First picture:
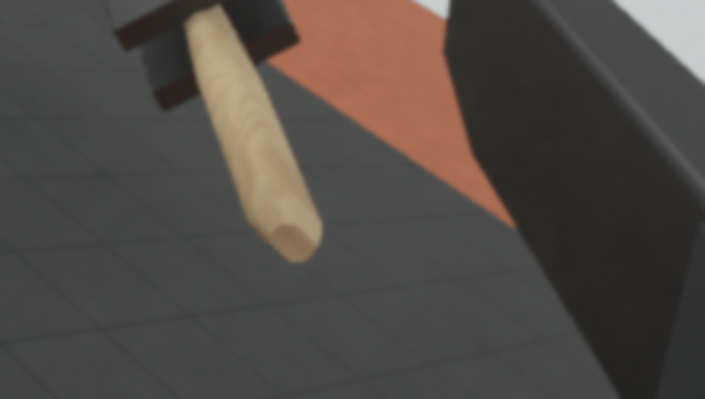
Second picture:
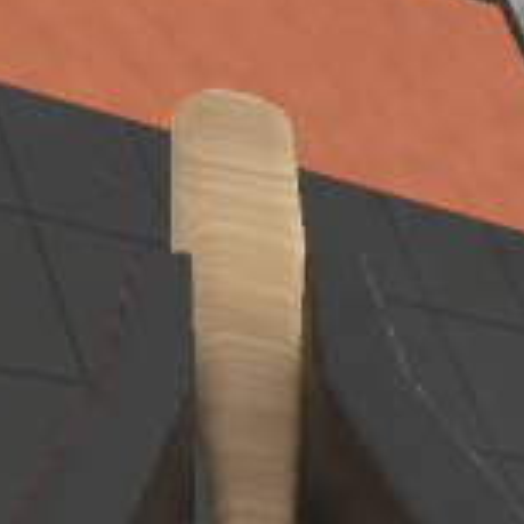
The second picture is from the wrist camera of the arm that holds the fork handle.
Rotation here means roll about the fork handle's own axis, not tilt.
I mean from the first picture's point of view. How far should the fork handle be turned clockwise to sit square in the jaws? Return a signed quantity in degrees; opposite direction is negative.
+12

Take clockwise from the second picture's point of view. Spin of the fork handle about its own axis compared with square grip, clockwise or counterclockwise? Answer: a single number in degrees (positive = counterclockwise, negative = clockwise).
-12

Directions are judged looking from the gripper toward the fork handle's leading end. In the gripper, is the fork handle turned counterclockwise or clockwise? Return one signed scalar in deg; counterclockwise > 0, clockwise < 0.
-12

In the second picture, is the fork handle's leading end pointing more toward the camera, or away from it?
Away
